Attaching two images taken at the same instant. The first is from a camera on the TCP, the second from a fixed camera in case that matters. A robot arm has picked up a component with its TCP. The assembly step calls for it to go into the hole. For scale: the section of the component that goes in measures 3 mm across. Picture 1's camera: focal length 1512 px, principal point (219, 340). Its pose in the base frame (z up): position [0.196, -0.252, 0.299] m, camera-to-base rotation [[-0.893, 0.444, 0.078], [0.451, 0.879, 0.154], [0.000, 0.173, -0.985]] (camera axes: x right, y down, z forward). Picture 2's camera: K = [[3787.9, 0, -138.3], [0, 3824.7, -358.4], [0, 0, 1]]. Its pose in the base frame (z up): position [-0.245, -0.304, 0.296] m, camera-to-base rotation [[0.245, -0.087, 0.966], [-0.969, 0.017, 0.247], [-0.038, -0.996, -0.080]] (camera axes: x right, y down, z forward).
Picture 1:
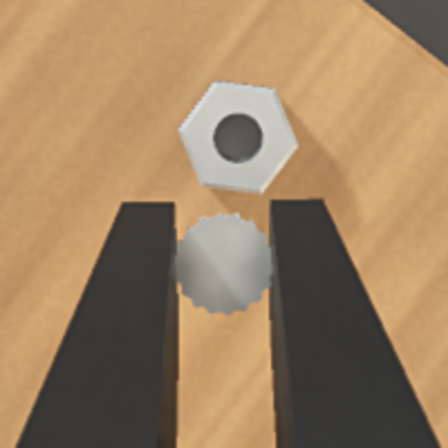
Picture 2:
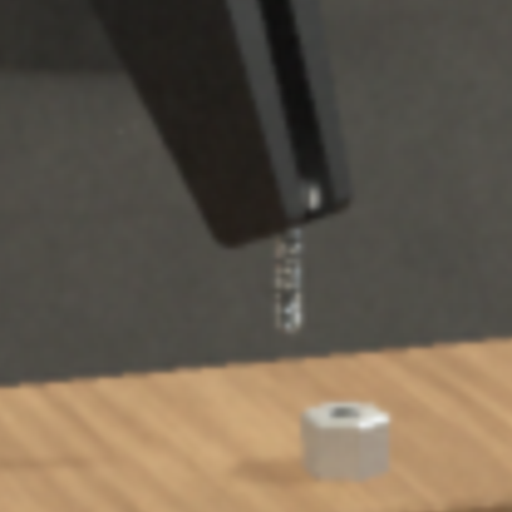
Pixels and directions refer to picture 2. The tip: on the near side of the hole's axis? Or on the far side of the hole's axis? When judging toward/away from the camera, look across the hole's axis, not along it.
far side
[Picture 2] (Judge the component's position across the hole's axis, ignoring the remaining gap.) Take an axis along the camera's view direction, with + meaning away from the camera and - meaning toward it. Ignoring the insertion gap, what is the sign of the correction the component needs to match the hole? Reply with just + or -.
-
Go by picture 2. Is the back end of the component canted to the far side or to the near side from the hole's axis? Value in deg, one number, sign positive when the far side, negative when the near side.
-2
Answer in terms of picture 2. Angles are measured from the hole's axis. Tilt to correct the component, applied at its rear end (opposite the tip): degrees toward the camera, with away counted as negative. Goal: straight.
-2°
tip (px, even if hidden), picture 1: (223, 249)
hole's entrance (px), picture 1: (238, 138)
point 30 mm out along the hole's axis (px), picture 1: (243, 156)
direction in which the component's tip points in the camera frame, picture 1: [0.00, -0.12, 0.99]
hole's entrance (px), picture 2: (344, 413)
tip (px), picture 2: (288, 327)
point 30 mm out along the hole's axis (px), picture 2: (337, 162)
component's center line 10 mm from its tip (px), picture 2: (289, 245)
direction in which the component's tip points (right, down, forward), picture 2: [0.00, 0.99, 0.11]
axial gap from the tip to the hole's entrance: 9 mm
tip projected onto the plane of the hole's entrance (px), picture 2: (290, 399)
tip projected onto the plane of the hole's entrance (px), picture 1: (222, 238)
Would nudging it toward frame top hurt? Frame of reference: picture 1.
No
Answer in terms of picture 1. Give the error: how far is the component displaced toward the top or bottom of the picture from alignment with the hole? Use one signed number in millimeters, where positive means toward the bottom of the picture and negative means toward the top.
+9 mm
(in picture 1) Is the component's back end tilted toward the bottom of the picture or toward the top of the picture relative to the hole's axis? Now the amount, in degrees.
up, 3°
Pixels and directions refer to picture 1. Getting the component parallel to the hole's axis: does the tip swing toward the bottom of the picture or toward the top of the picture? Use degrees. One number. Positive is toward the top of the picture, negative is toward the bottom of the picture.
+3
